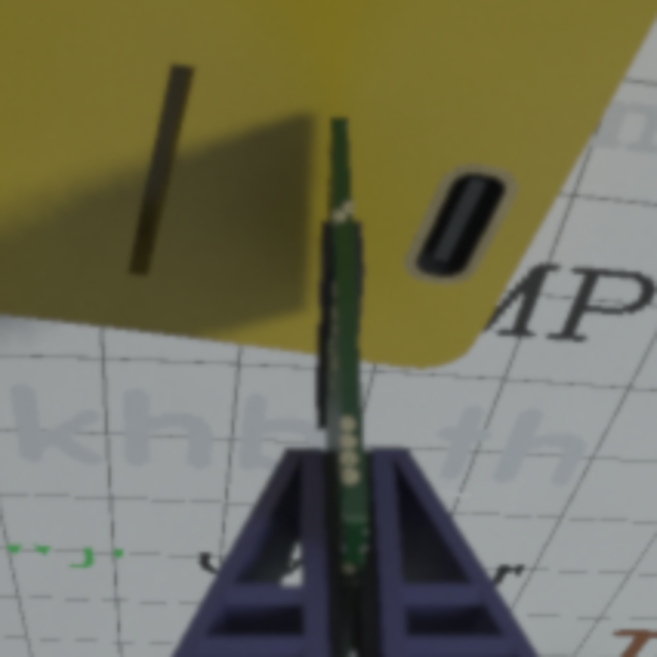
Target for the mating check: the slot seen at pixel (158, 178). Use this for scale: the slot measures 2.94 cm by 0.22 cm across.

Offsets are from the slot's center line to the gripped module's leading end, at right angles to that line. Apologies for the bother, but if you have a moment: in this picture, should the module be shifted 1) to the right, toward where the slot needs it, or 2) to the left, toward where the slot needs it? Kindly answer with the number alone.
2
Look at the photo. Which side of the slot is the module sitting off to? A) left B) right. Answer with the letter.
B
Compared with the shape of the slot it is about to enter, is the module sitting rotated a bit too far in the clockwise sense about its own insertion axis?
No
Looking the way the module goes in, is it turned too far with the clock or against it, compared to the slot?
Against it
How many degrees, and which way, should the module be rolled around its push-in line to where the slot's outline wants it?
13° clockwise.
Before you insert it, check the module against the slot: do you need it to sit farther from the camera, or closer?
Closer
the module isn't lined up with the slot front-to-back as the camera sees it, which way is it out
back, away from the camera
